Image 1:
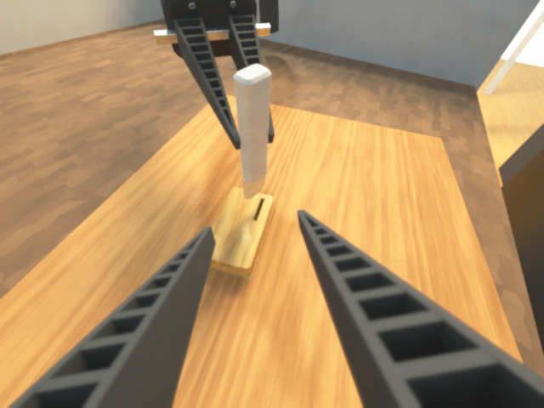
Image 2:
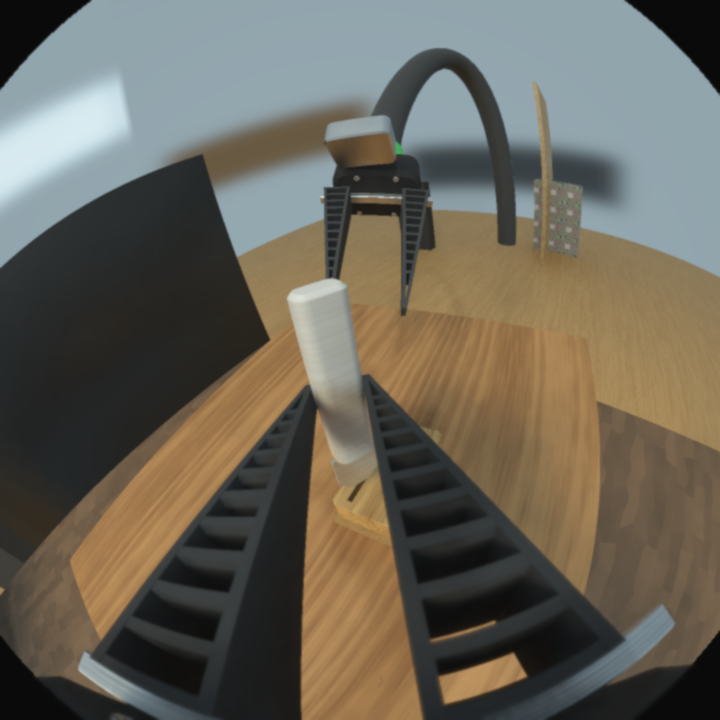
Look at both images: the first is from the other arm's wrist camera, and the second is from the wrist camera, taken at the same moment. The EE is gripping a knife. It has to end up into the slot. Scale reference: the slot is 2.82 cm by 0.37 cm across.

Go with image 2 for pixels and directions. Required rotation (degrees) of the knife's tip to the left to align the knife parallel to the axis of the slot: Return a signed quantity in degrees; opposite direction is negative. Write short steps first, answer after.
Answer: Tip at (360, 481)
50 mm back along its center line: (346, 425)
If it were straight, that would be at (346, 428)
The difference has a component of 1.3 px to the right
At about 2.05 px/mm, that's 1.3 / 2.05 = 0.6 mm
Its tail end leans asin(0.6 / 50) = 1° that way, so its tip points to the left
=> -1
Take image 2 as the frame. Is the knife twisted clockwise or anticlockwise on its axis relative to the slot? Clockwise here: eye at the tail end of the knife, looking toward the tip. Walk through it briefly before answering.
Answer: Across its tip, its midline runs from (352, 486) to (368, 476)
Matched to the slot, that would run from (355, 488) to (365, 474)
So it's rolled about 29° clockwise
=> clockwise
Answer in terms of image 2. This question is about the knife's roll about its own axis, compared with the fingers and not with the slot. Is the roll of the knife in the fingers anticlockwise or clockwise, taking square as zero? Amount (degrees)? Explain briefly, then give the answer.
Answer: Across its tip, its midline runs from (352, 486) to (368, 476)
Square in the fingers, that would run from (350, 483) to (370, 480)
So it's rolled about 27° anticlockwise
=> anticlockwise, 27°
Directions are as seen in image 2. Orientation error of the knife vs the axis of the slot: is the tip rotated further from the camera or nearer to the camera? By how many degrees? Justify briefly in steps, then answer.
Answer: If it were straight, the knife would be seen about 32° from end-on
It's seen about 34° from end-on
Its tail end leans 34 - 32 = 2° further from the camera, so its tip points nearer to the camera
=> nearer, 2°
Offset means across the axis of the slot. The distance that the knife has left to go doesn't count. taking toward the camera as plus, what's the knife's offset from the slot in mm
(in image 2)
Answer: +7.4 mm
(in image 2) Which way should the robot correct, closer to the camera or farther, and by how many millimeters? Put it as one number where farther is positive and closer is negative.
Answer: +7.4 mm
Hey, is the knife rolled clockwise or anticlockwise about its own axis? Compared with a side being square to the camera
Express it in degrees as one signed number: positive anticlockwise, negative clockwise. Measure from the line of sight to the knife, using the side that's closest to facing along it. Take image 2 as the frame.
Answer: 21
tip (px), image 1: (255, 195)
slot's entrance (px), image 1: (259, 209)
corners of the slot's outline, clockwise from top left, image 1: (261, 198), (264, 199), (256, 220), (253, 219)
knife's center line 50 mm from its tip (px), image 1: (254, 158)
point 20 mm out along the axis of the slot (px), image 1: (258, 196)
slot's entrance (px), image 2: (359, 484)
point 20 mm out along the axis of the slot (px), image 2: (355, 467)
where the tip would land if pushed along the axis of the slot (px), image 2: (363, 492)
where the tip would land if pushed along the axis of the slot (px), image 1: (255, 203)
